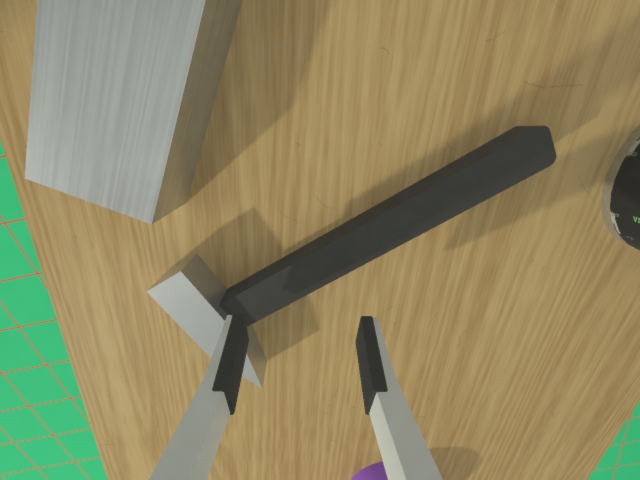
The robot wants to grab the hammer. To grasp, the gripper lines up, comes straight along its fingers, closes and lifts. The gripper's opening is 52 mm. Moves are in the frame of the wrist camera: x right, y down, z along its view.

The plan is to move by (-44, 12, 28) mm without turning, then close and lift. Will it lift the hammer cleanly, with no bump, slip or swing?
Yes.

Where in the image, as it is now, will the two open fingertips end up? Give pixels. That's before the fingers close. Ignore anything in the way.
(182, 333) and (275, 335)

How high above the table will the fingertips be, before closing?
9 mm
